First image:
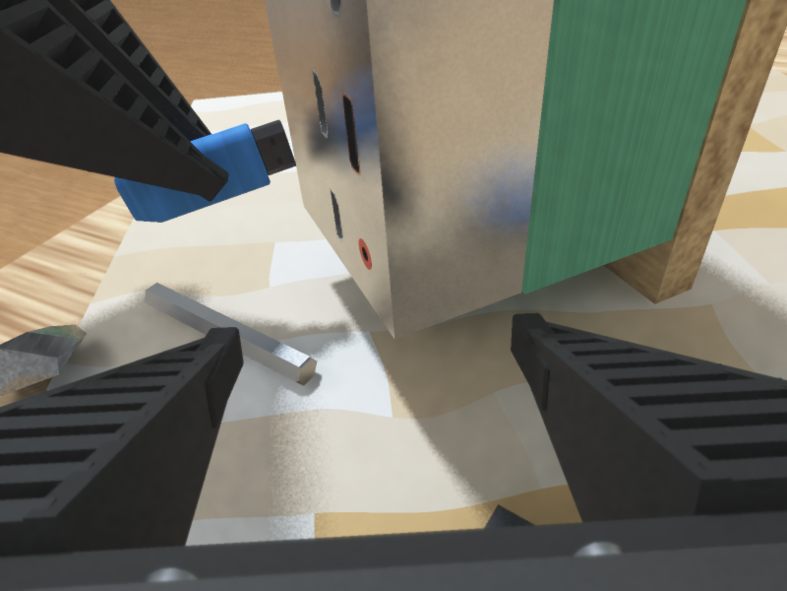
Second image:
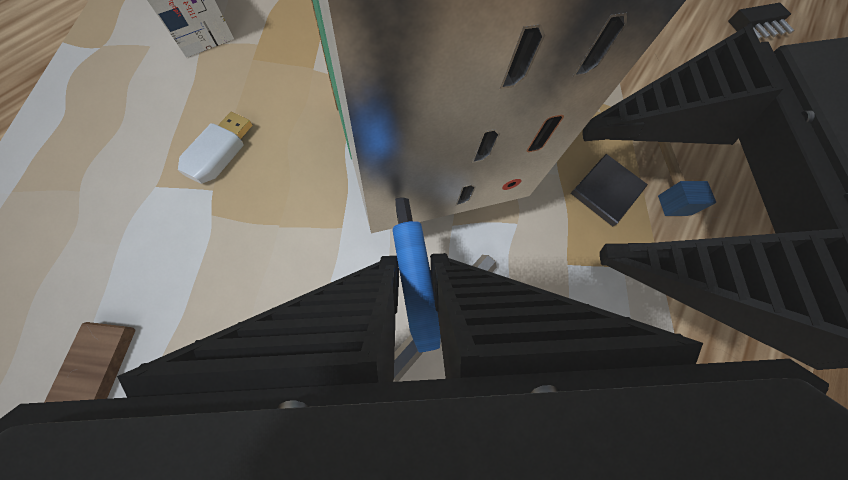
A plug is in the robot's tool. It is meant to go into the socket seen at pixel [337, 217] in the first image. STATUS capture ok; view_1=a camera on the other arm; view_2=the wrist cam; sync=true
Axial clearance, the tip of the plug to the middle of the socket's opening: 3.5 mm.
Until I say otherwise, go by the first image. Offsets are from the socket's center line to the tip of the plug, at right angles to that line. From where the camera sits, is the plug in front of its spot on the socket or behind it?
behind
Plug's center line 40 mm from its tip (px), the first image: (155, 189)
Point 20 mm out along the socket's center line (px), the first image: (266, 237)
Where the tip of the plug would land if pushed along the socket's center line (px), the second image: (399, 195)
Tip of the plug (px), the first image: (288, 144)

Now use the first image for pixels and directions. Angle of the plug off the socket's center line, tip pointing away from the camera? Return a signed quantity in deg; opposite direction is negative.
-8
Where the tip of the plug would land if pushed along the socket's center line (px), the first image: (300, 141)

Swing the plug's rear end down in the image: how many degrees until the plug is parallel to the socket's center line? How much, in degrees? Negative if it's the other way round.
-5

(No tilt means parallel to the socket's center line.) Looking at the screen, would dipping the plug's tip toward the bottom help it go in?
Yes
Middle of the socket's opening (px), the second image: (465, 194)
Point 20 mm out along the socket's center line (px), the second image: (483, 240)
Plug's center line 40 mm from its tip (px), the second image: (423, 321)

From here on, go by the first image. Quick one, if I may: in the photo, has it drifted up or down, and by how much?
Up, 23.0 mm
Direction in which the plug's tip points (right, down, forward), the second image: [-0.19, -0.96, 0.20]
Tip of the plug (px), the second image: (402, 204)
